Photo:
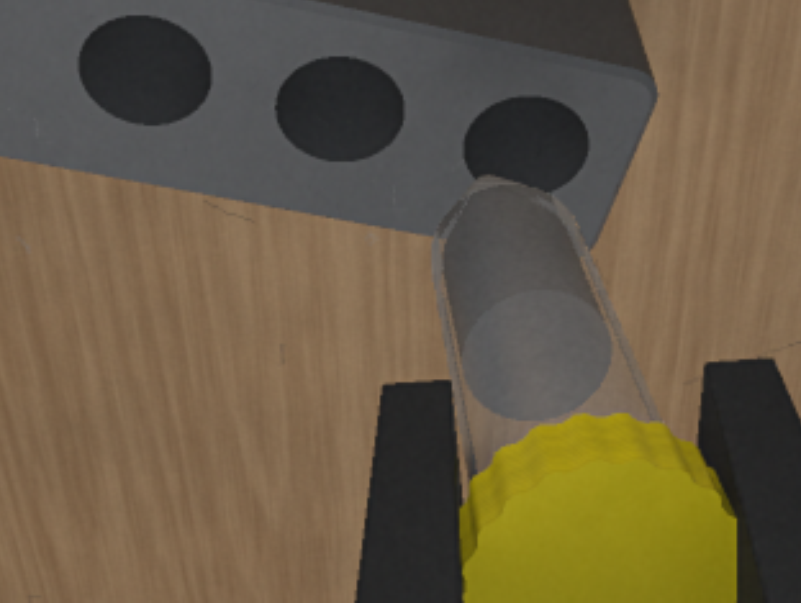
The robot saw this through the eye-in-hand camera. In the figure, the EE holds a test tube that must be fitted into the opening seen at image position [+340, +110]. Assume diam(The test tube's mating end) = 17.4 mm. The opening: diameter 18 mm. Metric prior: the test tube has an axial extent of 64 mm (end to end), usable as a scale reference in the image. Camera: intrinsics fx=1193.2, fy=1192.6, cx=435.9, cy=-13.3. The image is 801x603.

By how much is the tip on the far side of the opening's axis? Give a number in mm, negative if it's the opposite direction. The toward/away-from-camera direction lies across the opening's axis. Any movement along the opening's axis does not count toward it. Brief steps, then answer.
Tip at [487, 190], opening at [340, 110]
Gap along the axis ≈ 18.4 mm
Pushed straight in, it lands at [479, 105]
Its miss has a component of 4.2 px towards the camera
Scale that way ≈ 5.89 px/mm
Offset = 4.2 / 5.89 = 0.7 mm
Answer: -0.7
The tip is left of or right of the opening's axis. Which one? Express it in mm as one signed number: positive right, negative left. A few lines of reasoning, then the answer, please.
Tip at [487, 190], opening at [340, 110]
Gap along the axis ≈ 18.4 mm
Pushed straight in, it lands at [479, 105]
Its miss has a component of 139.4 px right
Scale that way ≈ 7.21 px/mm
Offset = 139.4 / 7.21 = 19.3 mm
Answer: 19.3
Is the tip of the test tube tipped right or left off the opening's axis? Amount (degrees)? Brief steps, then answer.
Tip at [487, 190]
50 mm back along its center line: [567, 458]
If it were straight, that would be at [520, 551]
The difference has a component of 42.1 px right
At about 11.42 px/mm, that's 42.1 / 11.42 = 3.7 mm
Its tail end leans asin(3.7 / 50) = 4° that way, so its tip points left
Answer: left, 4°
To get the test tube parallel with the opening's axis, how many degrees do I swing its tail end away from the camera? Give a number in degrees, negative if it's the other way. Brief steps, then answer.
If it were straight, the test tube would be seen about 40° from end-on
It's seen about 28° from end-on
Its tail end leans 40 - 28 = 12° towards the camera, so its tip points away from the camera
Answer: 12
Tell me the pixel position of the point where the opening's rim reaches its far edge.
[342, 162]
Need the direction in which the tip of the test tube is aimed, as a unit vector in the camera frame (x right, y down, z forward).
[-0.10, -0.30, 0.95]
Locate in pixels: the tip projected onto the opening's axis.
[333, 196]
